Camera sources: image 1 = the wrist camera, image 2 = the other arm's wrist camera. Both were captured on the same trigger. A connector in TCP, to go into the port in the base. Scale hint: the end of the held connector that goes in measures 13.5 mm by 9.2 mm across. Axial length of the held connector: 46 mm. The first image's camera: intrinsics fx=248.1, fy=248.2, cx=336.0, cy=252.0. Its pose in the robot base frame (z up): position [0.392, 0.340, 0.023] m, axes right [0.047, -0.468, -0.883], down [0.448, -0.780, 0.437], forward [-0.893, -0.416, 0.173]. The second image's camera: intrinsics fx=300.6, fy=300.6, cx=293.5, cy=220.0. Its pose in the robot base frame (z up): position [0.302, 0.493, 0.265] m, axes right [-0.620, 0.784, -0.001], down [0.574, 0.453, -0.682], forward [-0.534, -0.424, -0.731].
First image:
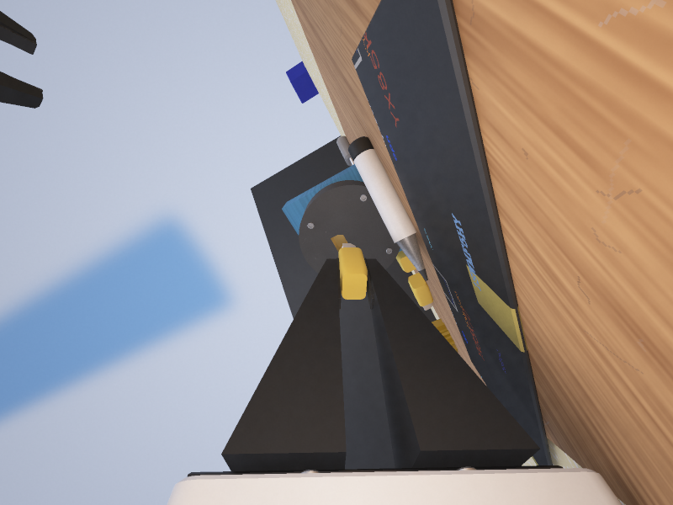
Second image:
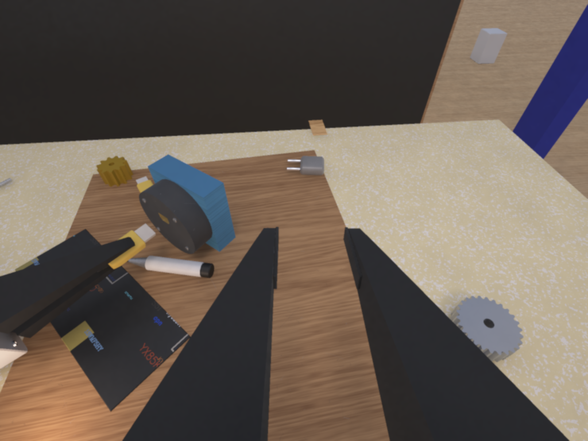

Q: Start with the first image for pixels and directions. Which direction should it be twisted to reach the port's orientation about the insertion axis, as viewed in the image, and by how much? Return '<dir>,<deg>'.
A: counterclockwise,29
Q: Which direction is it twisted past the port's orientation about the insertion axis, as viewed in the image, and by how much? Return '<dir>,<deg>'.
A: clockwise,29
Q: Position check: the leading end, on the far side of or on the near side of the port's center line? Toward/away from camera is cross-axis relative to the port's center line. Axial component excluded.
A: Far side
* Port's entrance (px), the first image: [340, 243]
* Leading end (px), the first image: [348, 251]
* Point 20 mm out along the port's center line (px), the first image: [341, 254]
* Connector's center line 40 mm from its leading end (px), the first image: [353, 281]
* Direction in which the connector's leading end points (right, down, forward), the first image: [-0.02, -0.41, 0.91]
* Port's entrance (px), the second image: [164, 218]
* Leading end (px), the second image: [150, 229]
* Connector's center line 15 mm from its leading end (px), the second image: [137, 239]
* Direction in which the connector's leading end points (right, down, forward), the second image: [0.58, -0.60, 0.56]
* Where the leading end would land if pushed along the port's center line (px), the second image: [163, 220]
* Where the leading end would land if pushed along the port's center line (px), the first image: [347, 243]
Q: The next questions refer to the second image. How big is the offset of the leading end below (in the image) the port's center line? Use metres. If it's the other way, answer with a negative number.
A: 0.001
